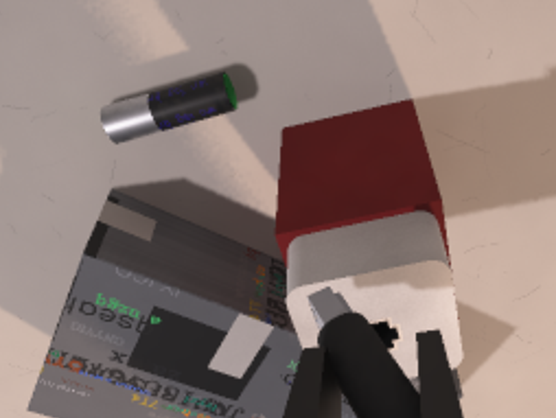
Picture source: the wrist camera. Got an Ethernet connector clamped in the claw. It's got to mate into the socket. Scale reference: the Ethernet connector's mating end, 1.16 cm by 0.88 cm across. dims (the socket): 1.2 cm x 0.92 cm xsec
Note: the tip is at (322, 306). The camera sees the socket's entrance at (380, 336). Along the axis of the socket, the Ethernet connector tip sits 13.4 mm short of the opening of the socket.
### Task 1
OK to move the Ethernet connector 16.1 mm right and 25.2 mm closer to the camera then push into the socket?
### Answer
No. That move goes the wrong way. Tilt the Ethernet connector's rear end 21 degrees left, pivoting on its tip. Shift the Ethernet connector 16.1 mm right and 25.2 mm farther from the camera. Then slide it straight in.
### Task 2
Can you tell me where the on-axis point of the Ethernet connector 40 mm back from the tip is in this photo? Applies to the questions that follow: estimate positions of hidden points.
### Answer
(386, 405)
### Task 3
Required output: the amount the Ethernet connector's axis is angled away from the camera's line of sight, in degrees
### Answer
43 degrees
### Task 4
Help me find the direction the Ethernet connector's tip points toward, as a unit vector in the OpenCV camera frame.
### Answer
[-0.41, -0.62, 0.67]
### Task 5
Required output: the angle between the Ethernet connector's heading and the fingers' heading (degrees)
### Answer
25 degrees
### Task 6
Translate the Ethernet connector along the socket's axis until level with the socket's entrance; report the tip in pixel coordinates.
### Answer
(322, 276)
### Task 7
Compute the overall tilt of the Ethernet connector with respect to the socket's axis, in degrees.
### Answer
21 degrees
